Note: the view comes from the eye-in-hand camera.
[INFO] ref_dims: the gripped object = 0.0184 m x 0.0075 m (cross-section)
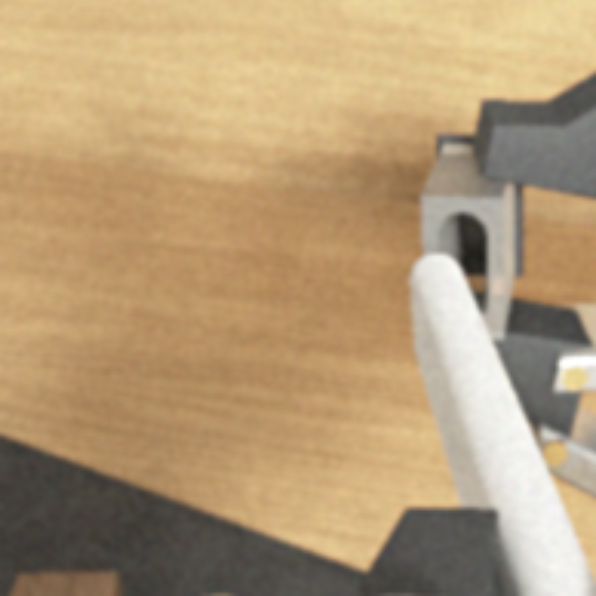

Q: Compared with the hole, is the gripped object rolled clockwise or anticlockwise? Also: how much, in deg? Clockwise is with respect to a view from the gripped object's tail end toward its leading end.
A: 2 degrees anticlockwise

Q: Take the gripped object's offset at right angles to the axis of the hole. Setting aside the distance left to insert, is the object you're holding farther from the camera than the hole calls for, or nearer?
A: Farther

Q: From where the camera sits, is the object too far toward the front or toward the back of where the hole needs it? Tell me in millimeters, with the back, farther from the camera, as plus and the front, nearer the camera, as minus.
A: +2 mm

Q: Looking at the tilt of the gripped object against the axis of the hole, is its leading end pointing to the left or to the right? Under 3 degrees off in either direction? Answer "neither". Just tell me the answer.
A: left

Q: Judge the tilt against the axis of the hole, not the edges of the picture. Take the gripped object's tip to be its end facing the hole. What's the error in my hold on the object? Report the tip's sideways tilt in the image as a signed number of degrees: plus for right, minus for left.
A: -13°

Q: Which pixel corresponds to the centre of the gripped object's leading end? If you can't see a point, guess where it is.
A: (438, 313)

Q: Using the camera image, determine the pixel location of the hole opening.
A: (463, 269)

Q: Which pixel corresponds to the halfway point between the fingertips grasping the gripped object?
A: (559, 592)

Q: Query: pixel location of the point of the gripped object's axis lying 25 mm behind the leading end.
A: (462, 383)

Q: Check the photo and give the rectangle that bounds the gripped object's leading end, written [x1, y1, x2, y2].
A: [410, 254, 464, 369]

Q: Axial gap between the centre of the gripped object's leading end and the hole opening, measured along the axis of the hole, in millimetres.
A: 16 mm

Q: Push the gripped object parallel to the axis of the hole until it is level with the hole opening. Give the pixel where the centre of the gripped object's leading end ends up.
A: (449, 277)

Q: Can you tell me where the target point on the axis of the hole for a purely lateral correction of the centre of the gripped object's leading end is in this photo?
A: (453, 305)
